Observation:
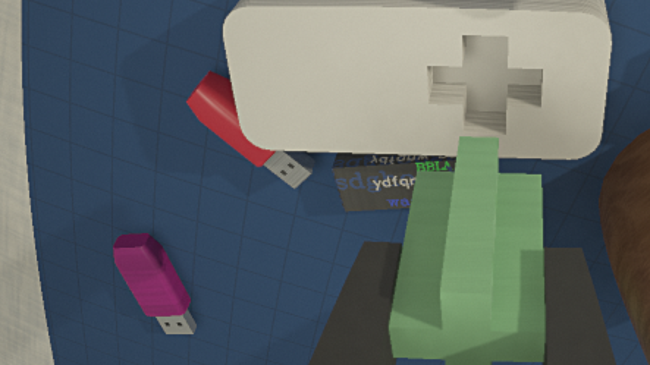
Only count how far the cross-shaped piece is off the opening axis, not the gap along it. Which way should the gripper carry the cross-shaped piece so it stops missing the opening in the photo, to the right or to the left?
It should carry it to the left.
